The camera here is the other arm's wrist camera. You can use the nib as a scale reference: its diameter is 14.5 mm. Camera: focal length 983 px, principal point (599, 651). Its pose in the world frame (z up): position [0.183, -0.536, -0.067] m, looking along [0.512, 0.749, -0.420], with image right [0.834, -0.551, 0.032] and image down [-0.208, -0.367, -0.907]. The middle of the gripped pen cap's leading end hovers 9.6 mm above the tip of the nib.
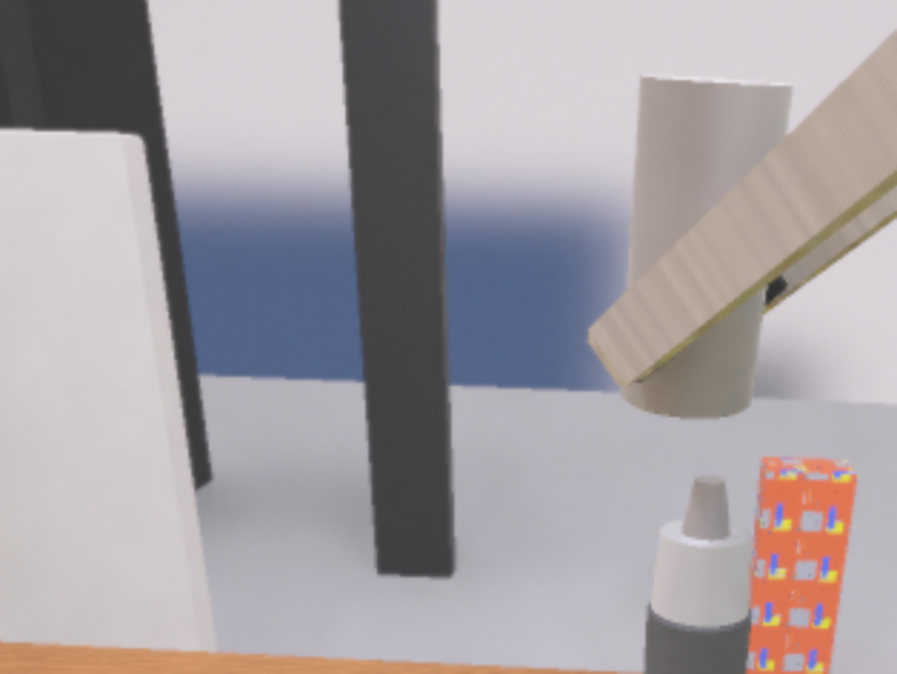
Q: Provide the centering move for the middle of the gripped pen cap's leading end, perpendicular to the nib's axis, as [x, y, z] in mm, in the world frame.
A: [-2.1, -9.4, 0.0]
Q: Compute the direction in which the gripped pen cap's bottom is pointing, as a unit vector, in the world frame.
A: [0.05, 0.11, -0.99]
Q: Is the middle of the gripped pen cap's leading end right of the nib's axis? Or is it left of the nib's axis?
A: left
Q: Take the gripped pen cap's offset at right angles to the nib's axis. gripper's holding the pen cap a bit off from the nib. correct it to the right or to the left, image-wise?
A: to the right
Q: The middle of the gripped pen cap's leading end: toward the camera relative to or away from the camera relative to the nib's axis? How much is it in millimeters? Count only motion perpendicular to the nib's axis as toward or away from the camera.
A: away, 8.6 mm
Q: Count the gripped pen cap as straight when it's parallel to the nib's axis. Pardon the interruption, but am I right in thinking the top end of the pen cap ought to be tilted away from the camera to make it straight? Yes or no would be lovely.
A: Yes
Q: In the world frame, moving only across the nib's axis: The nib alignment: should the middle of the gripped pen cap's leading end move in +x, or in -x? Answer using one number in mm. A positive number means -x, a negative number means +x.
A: 2.1
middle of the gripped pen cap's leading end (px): (685, 398)
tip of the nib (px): (710, 479)
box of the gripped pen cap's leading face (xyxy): [620, 379, 750, 419]
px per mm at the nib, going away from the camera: 1.8
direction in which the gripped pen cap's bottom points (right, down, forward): [-0.05, 0.85, 0.52]
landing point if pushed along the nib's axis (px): (681, 463)
